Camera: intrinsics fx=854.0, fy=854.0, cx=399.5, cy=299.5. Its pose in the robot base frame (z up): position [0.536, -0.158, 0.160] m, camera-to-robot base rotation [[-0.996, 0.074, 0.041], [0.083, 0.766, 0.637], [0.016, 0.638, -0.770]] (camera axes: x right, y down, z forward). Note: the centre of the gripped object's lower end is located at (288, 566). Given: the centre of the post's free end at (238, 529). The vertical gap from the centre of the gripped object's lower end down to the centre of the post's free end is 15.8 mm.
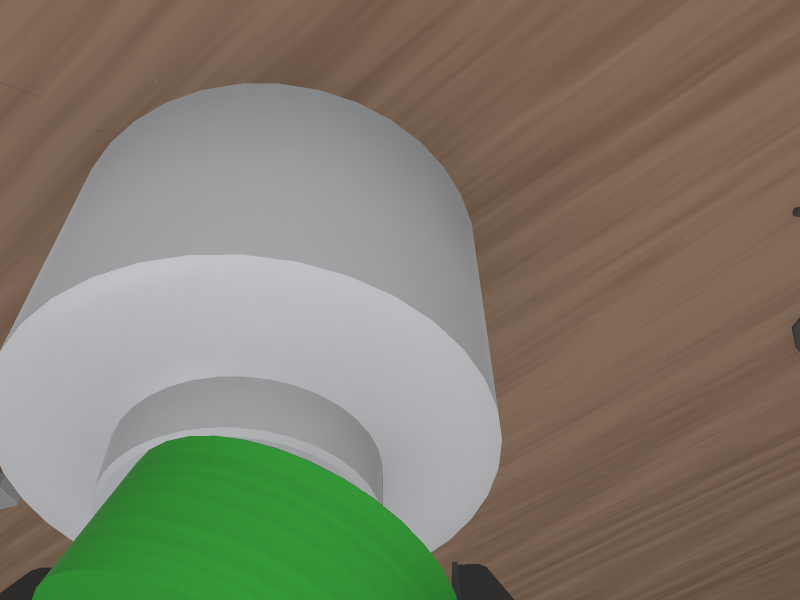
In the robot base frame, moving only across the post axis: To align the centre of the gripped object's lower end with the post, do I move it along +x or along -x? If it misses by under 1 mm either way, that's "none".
+x
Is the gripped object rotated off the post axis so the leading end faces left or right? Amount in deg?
22 degrees right
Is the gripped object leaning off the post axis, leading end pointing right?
Yes
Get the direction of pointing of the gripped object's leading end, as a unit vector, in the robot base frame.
[-0.37, 0.04, -0.93]
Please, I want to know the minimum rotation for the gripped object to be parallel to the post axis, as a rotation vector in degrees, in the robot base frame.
[-2, -22, 0]
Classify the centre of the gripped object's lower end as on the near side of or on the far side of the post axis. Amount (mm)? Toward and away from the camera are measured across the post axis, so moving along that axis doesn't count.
14.6 mm to the near side
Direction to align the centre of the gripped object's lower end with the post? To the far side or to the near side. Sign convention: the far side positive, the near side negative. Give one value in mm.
14.6
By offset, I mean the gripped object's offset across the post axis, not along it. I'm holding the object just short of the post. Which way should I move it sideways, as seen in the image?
Left.
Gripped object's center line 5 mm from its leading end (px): (272, 595)
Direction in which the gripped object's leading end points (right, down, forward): [0.36, -0.59, 0.72]
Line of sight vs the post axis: 55 degrees
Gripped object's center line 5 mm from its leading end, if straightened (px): (285, 597)
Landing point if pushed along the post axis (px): (296, 479)
